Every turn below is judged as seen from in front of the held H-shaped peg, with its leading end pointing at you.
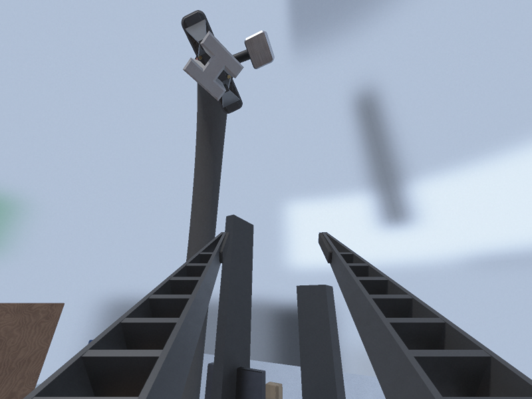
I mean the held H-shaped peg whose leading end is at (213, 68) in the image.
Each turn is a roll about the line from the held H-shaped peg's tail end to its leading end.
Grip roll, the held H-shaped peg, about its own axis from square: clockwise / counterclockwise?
counterclockwise
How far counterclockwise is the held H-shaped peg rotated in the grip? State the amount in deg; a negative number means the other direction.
24.7
